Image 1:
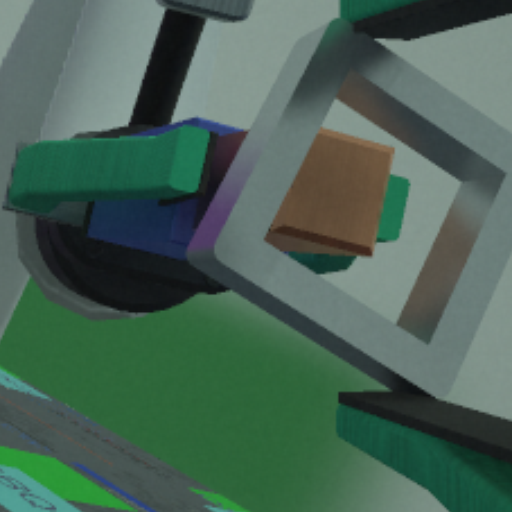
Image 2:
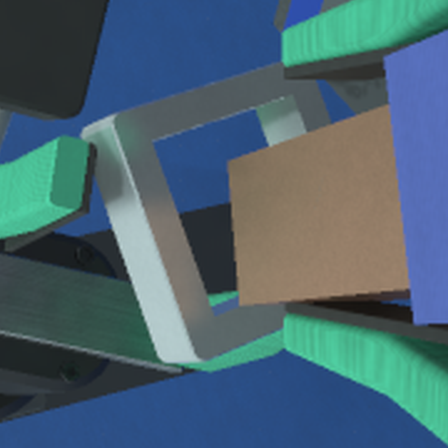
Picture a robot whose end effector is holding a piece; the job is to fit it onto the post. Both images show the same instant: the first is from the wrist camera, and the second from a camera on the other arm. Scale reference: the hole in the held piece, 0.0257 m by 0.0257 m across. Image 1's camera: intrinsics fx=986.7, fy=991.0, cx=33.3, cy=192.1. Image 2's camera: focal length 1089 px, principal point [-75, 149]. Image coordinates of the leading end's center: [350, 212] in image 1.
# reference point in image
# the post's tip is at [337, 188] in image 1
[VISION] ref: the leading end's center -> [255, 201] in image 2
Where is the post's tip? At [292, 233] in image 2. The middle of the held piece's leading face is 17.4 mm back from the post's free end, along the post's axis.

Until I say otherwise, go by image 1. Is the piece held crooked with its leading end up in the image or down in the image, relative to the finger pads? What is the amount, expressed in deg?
Down, 6 degrees
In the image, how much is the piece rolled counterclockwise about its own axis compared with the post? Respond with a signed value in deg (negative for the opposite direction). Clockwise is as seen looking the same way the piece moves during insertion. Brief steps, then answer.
Across its leading end, its midline runs from [293, 329] to [404, 102]
Matched to the post, that would run from [329, 344] to [370, 86]
So it's rolled about 18° clockwise
Answer: -18
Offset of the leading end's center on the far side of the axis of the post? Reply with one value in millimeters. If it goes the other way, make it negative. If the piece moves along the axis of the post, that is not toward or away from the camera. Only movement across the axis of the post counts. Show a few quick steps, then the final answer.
Image 1: leading end at [350, 212], post at [337, 188]
Image 2: leading end at [255, 201], post at [292, 233]
Let g be the gap along the axis, d the offset away from image 1's camera, and s the offset downward in image 1
s ≈ 3.5 mm
In image 1 it looks 1.4 mm out along the axis: 0.48 g + 0.88 d - 0.02 s = 1.4
In image 2 it looks -5.5 mm across the axis (down is positive): 0.9 d + 0.43 s = -5.5
Solving: g = 17.3 mm, d = -7.8 mm
Answer: -7.8
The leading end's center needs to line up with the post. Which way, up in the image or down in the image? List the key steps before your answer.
Leading end at [350, 212], post at [337, 188]
Gap along the axis ≈ 17.4 mm
Pushed straight on, it lands at [292, 213]
Its miss has a component of 23.0 px down in the image
Scale that way ≈ 6.51 px/mm
Offset = 23.0 / 6.51 = 3.5 mm
Answer: Up
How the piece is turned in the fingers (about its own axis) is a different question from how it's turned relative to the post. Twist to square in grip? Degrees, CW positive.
-31°
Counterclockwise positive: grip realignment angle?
+31°
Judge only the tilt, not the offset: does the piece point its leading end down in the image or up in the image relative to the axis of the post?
Down
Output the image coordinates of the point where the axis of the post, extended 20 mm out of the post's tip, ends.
[411, 184]
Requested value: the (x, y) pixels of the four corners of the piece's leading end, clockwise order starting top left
[300, 32], [504, 170], [401, 397], [180, 259]
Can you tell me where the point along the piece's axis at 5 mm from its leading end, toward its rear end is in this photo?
[370, 208]
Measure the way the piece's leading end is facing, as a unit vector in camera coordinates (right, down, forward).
[-0.23, 0.12, 0.97]
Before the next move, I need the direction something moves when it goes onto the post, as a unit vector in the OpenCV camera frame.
[-0.20, 0.03, 0.98]
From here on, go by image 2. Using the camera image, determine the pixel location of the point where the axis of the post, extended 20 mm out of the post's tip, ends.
[215, 249]
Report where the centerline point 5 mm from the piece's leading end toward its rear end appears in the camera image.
[234, 206]
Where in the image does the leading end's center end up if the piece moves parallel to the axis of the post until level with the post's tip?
[325, 182]
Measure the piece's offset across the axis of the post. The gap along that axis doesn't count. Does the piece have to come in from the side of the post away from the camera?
Yes
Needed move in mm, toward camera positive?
6.7 mm
